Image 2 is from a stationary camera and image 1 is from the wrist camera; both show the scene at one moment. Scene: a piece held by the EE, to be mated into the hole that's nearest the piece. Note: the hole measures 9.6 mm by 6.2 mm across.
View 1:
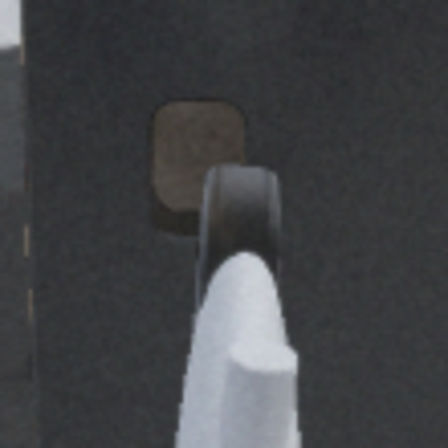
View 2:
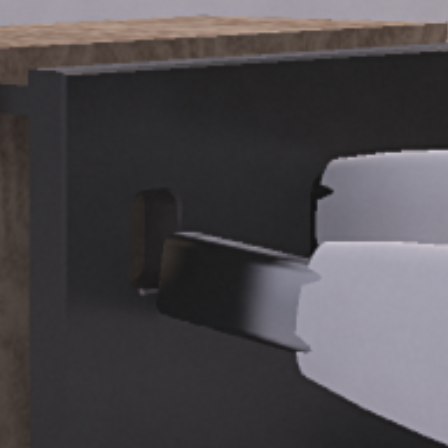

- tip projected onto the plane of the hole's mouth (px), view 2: (175, 273)

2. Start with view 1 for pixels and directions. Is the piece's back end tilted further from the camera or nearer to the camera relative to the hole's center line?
further

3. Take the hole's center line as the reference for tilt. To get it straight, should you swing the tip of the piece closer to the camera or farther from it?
farther
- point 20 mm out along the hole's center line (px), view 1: (197, 281)

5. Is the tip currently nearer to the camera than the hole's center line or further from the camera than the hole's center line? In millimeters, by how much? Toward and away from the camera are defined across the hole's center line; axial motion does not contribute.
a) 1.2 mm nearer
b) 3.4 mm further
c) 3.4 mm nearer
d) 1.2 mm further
b

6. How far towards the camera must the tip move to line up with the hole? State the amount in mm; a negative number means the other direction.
3.4
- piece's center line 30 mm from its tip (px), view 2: (409, 333)
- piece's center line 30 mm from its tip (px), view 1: (235, 424)
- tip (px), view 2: (178, 273)

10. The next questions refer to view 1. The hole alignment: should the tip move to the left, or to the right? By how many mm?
left, 2.6 mm

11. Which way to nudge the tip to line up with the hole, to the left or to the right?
left
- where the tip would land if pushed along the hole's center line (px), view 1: (237, 218)
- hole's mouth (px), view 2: (156, 240)
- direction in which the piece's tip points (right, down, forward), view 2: [-0.52, -0.16, 0.84]
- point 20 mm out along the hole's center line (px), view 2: (304, 264)
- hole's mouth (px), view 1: (198, 171)
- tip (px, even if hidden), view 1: (237, 220)

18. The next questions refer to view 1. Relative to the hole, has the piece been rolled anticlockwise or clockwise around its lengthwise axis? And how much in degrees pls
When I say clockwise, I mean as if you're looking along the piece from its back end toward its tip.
clockwise, 6°

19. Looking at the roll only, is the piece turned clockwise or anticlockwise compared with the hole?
clockwise
